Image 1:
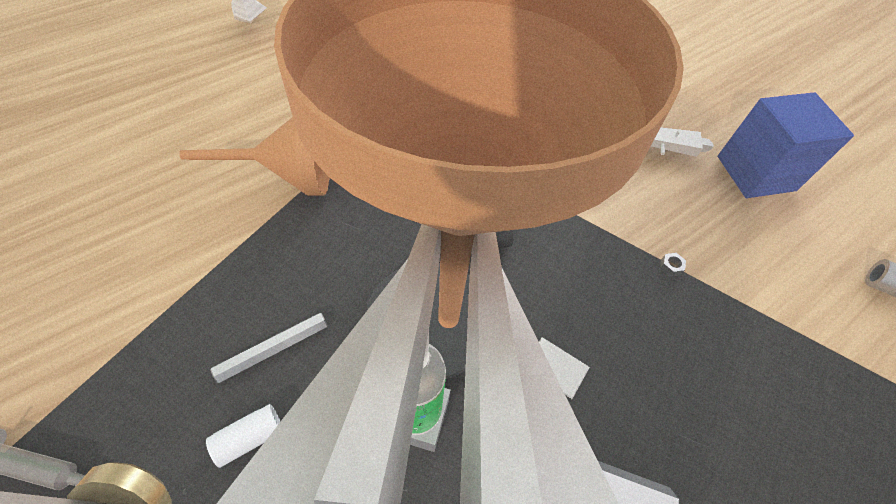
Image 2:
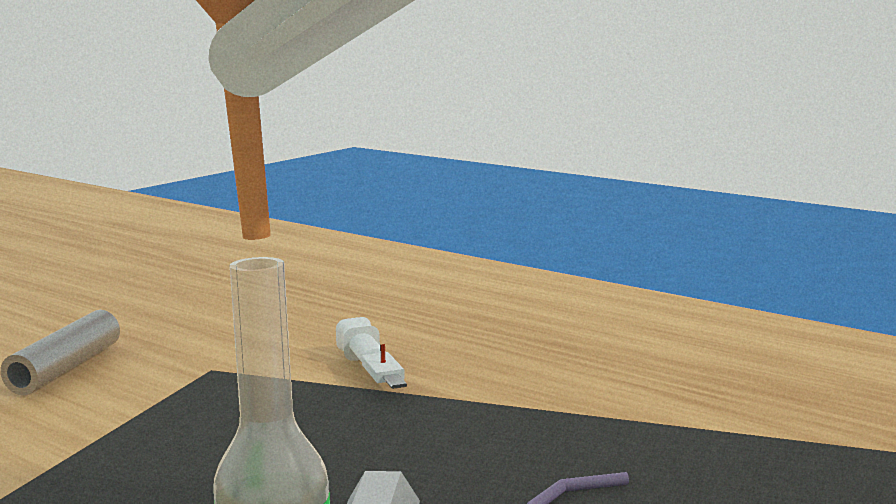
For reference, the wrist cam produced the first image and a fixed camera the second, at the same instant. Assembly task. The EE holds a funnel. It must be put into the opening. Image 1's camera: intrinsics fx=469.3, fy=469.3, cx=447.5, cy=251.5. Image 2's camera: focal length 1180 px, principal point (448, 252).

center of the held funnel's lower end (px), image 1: (448, 318)
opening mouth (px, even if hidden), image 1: (410, 319)
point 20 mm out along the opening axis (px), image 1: (408, 287)
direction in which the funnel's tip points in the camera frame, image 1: [-0.05, 0.57, 0.82]
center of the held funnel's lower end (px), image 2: (256, 236)
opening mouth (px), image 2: (256, 263)
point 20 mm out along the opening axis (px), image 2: (250, 167)
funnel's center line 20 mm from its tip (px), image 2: (246, 143)
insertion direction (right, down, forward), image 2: [0.02, 0.97, 0.25]
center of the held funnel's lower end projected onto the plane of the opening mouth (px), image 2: (257, 250)
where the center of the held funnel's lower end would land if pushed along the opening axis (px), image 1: (448, 323)
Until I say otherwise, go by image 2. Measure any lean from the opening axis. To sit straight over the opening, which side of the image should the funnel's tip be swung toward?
Left
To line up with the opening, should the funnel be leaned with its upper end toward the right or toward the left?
Its upper end should be leaned toward the right.
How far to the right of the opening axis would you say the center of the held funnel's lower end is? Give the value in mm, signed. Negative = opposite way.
0
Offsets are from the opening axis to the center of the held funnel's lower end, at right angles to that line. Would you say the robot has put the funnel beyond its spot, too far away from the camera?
Yes
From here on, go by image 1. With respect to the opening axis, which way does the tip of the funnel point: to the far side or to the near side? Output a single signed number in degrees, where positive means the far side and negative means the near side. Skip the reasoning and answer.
-2.3
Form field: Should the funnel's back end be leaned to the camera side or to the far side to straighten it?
The back end should be leaned 2.3° to the camera side.
